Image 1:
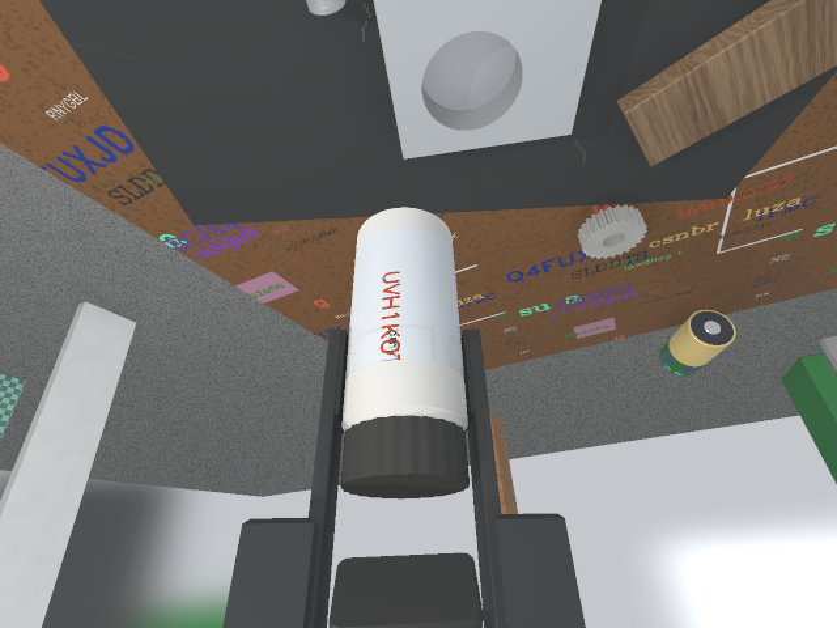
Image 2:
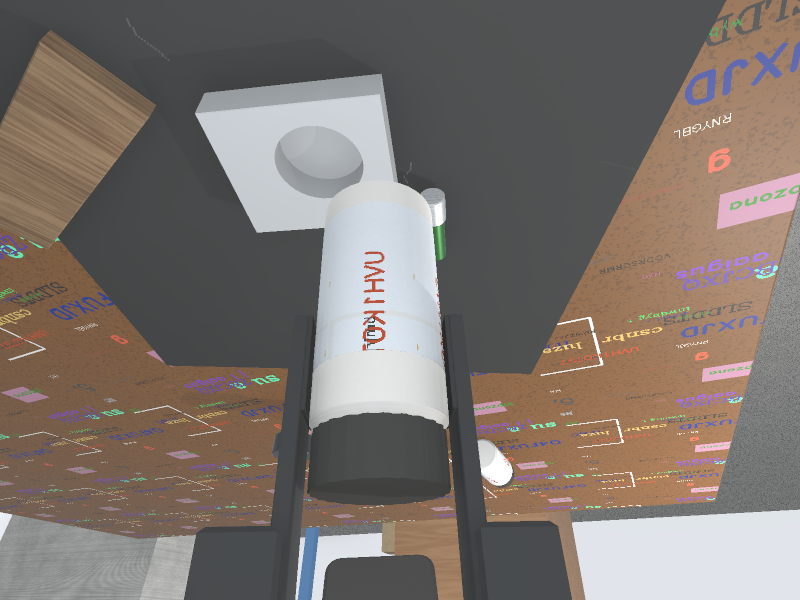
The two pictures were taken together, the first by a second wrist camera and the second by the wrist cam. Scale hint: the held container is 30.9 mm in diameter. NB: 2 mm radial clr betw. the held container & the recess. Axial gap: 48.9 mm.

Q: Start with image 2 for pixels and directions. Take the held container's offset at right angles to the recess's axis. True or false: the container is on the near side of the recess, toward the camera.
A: True
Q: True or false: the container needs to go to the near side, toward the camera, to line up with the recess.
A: False
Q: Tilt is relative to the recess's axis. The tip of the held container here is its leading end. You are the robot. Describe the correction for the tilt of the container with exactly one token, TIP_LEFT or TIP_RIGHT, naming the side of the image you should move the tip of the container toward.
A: TIP_RIGHT
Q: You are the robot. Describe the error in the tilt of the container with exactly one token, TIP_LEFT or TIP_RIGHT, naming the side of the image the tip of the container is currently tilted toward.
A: TIP_LEFT
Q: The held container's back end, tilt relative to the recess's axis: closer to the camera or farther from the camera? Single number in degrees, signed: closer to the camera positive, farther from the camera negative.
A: -2
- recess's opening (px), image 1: [471, 86]
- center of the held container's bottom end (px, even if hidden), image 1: [404, 238]
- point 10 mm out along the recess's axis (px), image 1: [475, 103]
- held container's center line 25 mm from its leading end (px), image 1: [404, 301]
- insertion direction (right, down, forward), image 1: [-0.07, -0.86, 0.50]
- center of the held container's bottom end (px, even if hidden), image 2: [378, 214]
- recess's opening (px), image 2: [319, 164]
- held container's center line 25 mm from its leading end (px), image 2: [378, 284]
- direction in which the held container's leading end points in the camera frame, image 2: [-0.02, -0.84, 0.54]
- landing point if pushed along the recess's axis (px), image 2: [385, 118]
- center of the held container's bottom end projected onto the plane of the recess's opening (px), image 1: [398, 141]
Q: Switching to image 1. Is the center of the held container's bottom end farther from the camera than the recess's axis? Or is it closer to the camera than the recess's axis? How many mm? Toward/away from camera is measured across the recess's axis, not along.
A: 17 mm farther
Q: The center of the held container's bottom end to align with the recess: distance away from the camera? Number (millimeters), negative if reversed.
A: -17
